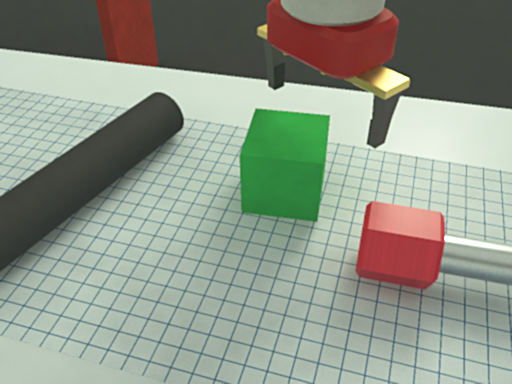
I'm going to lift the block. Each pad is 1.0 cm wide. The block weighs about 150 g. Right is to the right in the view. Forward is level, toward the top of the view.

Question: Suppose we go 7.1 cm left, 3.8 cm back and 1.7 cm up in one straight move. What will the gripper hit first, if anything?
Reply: Nothing
